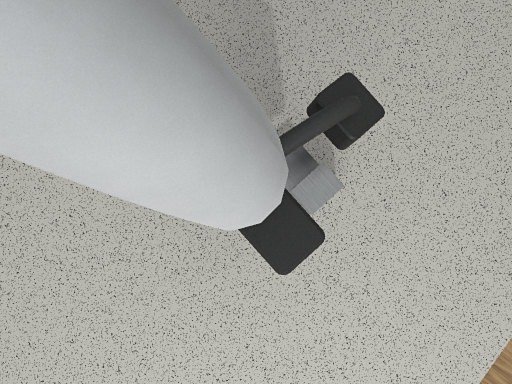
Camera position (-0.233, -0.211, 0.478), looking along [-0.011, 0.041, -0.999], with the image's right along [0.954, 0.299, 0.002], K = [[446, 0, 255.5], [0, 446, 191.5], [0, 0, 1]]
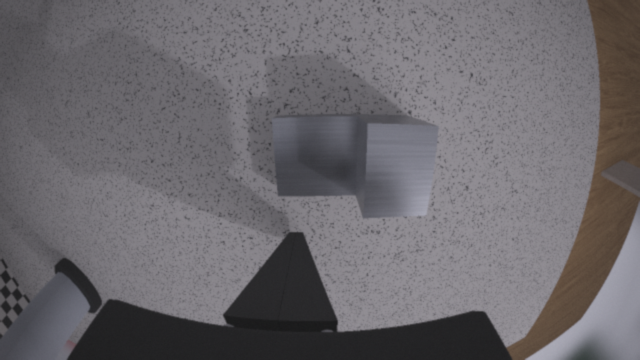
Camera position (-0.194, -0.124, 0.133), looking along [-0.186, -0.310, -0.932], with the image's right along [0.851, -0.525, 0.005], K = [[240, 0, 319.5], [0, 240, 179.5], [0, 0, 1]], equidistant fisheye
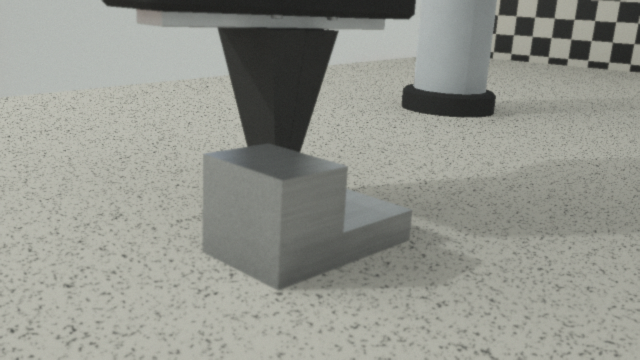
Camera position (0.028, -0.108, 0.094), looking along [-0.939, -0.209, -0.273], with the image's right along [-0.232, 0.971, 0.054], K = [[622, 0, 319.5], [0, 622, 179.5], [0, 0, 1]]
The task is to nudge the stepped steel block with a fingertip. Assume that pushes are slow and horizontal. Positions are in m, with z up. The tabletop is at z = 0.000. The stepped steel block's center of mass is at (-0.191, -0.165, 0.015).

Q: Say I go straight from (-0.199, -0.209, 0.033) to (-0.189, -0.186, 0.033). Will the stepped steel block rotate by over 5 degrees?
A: Yes.
